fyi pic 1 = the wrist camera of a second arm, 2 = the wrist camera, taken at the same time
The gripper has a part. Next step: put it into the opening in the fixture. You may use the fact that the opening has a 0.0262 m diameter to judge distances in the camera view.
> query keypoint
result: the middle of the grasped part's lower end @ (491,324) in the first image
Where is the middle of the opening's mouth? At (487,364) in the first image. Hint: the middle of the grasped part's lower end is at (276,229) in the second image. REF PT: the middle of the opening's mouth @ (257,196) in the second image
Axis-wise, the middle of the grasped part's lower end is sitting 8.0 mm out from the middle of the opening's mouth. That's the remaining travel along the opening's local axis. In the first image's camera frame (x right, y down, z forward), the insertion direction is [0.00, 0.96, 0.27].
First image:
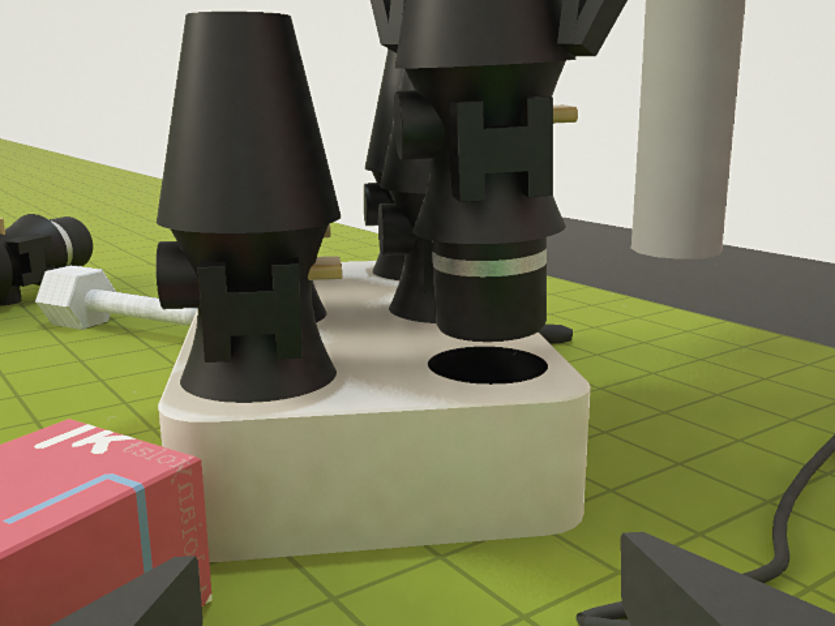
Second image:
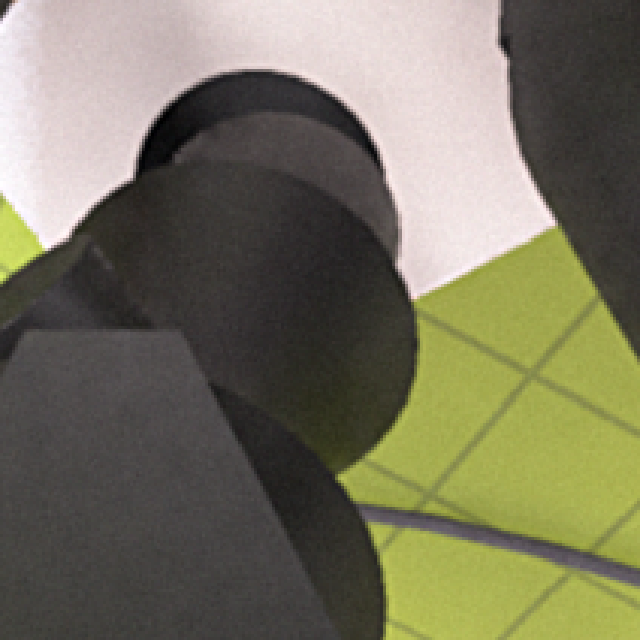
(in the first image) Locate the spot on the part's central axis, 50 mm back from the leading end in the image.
(485,88)
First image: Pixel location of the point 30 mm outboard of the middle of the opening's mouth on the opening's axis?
(490,227)
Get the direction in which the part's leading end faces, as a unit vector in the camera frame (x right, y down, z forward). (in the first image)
[0.05, 0.95, 0.30]
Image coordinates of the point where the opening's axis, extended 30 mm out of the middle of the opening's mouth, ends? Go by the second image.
(204,352)
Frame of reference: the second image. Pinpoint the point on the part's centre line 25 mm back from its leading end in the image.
(218,360)
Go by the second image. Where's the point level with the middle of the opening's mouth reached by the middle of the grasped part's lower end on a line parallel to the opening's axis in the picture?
(287,192)
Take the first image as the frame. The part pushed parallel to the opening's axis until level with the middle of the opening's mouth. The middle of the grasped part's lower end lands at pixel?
(490,359)
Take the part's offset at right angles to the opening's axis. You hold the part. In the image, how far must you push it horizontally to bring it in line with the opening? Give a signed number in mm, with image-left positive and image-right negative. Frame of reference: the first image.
+0.6 mm
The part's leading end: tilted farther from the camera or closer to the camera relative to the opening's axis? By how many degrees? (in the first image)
farther, 2°
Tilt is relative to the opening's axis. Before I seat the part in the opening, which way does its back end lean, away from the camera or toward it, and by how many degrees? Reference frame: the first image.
Toward the camera, by 2 degrees.
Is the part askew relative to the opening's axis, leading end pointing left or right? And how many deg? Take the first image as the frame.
right, 2°
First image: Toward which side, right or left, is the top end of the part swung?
left
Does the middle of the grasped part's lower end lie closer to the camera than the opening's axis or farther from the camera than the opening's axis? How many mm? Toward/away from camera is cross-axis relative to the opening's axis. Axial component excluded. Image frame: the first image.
farther, 3.1 mm
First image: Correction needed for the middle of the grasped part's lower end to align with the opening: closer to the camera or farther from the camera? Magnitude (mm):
closer, 3.1 mm
